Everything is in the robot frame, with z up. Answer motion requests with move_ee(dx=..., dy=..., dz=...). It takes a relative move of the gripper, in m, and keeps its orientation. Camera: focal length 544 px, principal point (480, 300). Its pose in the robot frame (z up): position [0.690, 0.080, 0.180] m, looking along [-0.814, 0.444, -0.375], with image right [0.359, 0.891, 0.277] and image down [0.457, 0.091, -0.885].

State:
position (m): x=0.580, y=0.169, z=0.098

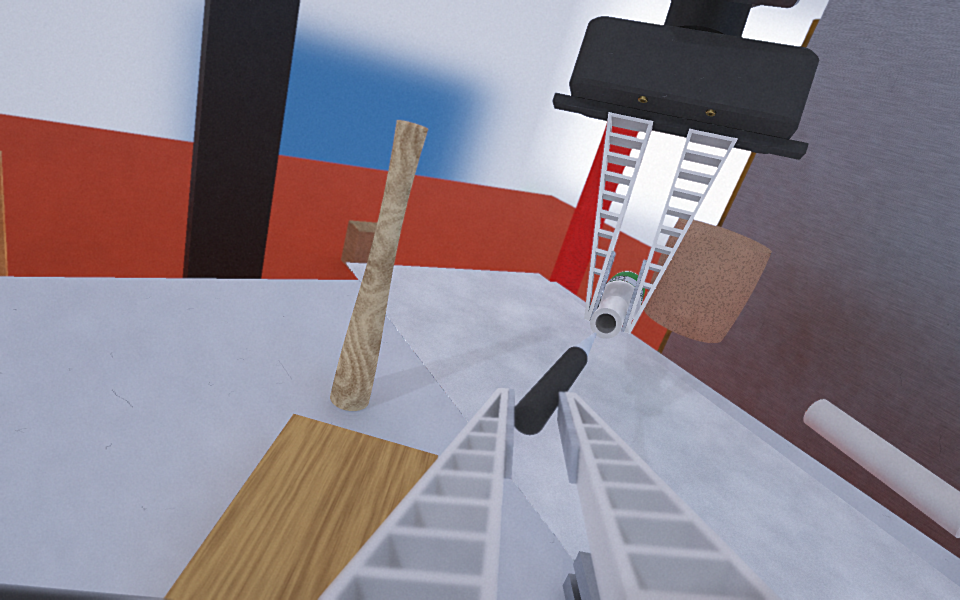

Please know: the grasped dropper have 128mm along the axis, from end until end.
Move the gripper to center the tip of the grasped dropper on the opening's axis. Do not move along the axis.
move_ee(dx=0.001, dy=0.002, dz=0.005)
